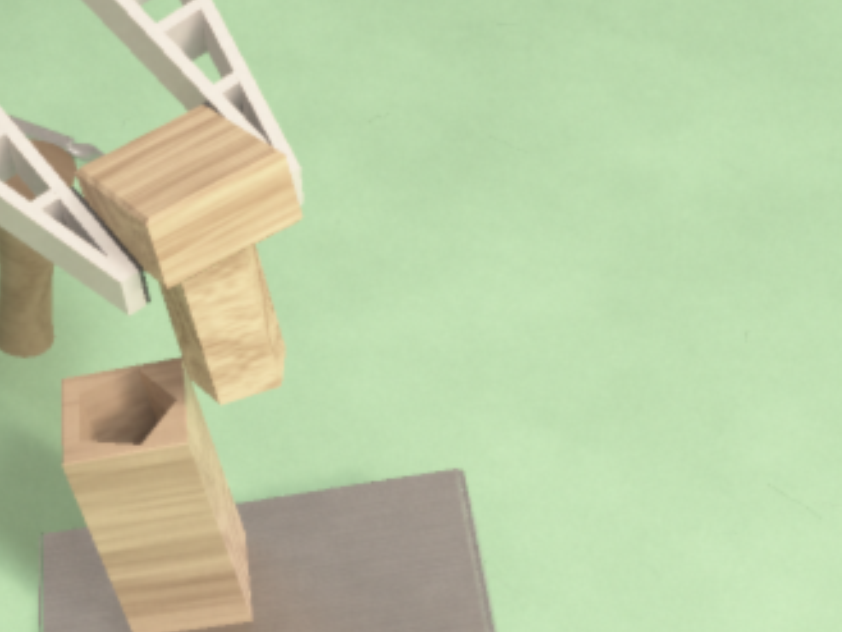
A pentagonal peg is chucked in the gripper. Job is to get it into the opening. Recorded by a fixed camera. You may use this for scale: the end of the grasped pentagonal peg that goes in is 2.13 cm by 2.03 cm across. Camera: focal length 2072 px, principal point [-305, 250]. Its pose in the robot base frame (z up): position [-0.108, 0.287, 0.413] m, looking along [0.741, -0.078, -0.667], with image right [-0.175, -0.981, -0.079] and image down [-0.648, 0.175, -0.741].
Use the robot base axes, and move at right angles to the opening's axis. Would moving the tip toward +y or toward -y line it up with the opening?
+y

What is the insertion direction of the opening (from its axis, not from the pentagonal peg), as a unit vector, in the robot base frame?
[-0.09, -0.29, -0.95]

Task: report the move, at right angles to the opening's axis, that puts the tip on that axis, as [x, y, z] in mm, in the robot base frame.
[8.3, 24.4, -8.3]

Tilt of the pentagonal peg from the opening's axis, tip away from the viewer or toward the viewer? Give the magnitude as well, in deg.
toward, 9°

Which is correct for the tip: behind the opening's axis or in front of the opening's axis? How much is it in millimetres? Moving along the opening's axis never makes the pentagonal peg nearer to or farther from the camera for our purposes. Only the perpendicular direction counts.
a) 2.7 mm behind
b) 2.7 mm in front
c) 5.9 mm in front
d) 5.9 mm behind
c

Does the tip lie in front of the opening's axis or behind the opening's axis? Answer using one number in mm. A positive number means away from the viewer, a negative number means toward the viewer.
-5.9

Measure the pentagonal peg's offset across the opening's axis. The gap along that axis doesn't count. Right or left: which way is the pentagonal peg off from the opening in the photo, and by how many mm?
Right, 26.4 mm

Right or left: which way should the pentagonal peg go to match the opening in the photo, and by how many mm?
Left, 26.4 mm

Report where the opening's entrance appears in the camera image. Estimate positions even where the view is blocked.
[122, 409]

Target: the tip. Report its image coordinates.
[240, 372]

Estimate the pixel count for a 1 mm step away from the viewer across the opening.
3.2

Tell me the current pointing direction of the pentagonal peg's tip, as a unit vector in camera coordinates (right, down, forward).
[0.36, 0.81, 0.46]

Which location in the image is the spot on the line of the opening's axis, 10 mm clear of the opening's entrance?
[110, 378]

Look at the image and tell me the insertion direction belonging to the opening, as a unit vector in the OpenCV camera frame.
[0.38, 0.71, 0.59]

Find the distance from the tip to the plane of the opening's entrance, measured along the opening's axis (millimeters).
5.4 mm

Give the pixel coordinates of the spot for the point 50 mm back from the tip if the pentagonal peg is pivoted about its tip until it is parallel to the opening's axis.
[184, 202]

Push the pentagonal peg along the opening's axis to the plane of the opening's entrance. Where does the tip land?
[246, 389]
